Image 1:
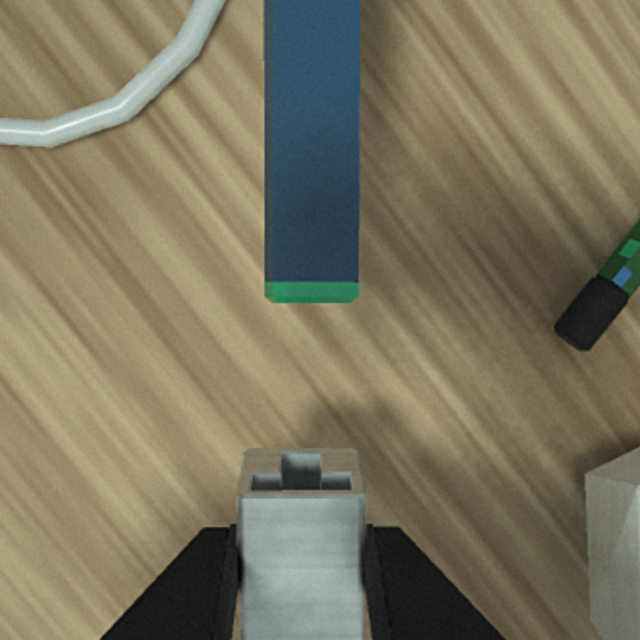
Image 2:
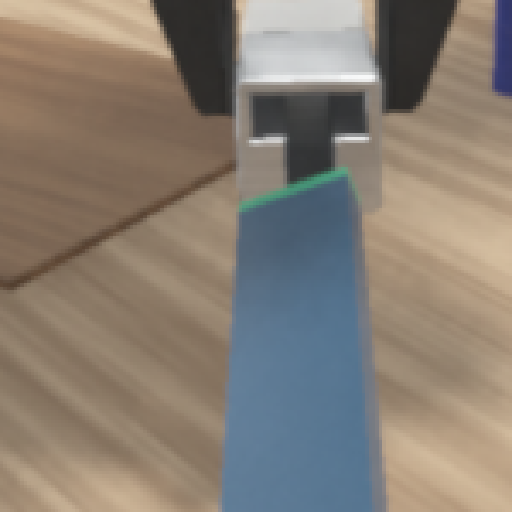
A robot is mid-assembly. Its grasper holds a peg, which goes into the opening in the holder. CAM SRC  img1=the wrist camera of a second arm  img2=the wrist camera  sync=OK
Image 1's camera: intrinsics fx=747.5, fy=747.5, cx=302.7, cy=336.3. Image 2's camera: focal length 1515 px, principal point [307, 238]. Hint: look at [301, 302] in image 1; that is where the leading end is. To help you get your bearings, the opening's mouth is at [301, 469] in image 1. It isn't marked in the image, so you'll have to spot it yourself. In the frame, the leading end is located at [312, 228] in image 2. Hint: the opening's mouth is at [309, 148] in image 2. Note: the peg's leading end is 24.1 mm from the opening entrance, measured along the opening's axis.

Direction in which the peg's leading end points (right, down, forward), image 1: [0.00, 1.00, 0.06]
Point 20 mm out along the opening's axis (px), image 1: [300, 334]
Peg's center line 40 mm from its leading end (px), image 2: [319, 459]

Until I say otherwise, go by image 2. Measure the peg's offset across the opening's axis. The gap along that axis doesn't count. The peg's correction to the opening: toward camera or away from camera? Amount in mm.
Toward camera, 1.8 mm.
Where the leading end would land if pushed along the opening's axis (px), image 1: [301, 464]

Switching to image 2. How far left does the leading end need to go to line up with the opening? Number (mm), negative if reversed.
-0.2
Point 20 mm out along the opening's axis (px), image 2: [312, 200]

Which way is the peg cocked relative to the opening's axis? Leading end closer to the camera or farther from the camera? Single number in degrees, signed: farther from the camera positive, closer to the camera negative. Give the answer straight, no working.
-9

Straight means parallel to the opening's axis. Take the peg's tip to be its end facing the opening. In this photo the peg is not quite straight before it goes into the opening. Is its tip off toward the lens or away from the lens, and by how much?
Toward the lens, 9°

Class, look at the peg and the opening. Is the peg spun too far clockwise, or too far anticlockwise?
anticlockwise
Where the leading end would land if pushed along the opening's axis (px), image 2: [309, 162]
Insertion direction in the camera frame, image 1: [0.00, 0.97, 0.22]
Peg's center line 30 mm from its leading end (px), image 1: [301, 84]

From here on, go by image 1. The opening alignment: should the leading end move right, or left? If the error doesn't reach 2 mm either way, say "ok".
ok
